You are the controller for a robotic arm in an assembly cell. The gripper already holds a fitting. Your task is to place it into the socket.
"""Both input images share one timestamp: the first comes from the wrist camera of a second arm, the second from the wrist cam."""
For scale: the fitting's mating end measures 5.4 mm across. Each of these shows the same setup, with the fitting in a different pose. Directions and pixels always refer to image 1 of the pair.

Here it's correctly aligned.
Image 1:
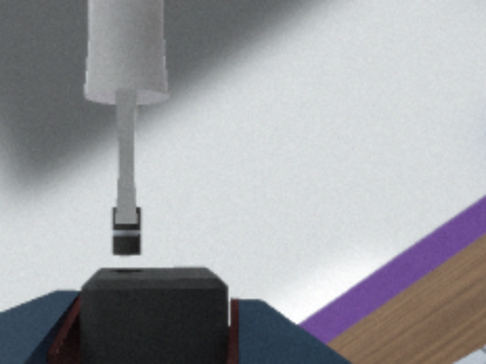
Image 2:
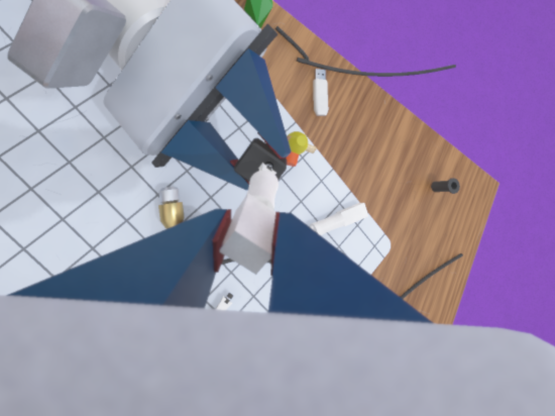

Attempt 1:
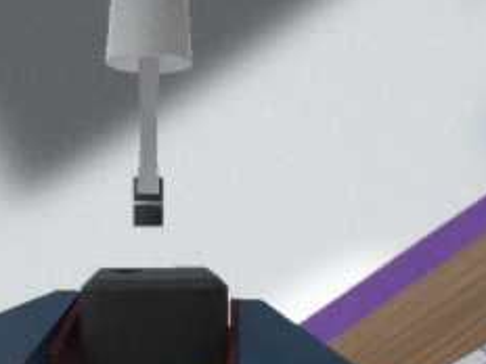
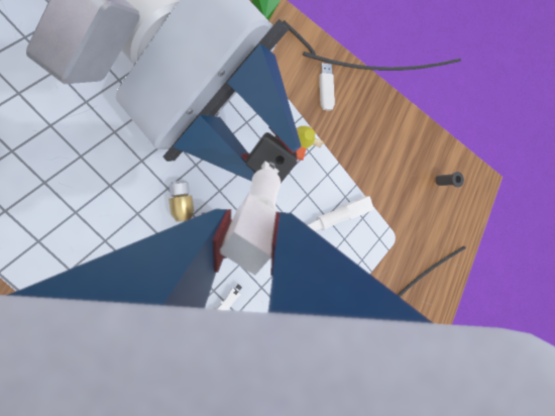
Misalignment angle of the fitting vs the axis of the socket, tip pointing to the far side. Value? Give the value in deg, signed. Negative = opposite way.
1
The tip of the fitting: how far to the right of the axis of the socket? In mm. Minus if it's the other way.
3.7
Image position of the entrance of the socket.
[127, 271]

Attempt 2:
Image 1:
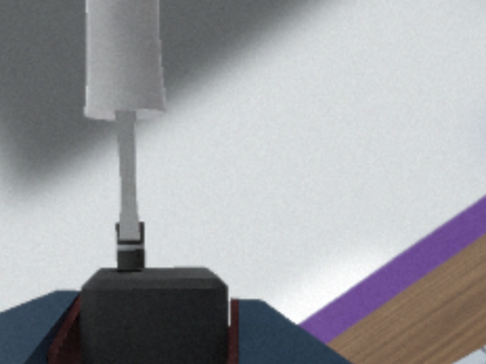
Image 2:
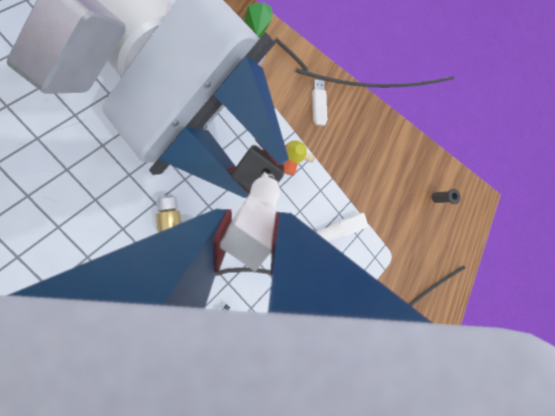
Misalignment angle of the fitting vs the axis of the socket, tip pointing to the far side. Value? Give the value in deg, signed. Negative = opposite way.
2
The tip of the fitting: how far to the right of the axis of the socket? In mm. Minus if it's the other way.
0.8
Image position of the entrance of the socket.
[127, 271]

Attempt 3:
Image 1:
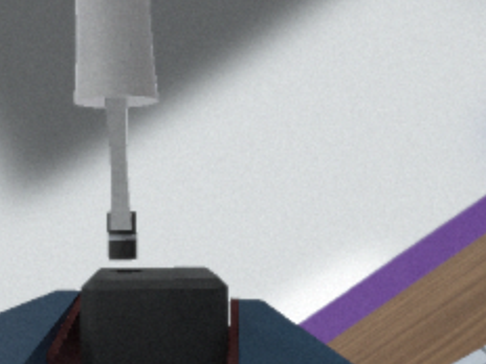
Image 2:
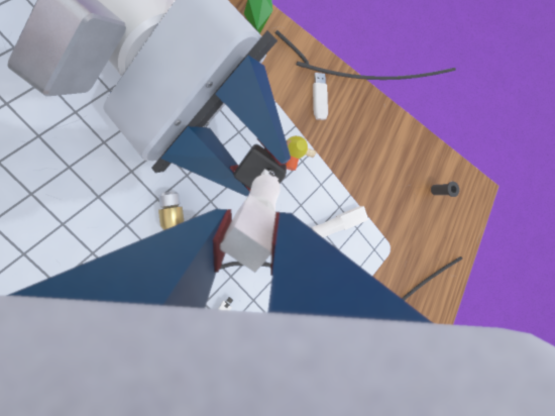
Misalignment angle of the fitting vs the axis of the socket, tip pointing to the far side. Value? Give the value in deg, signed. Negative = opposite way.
3
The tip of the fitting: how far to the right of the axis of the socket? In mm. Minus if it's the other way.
-0.7
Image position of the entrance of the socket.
[127, 271]
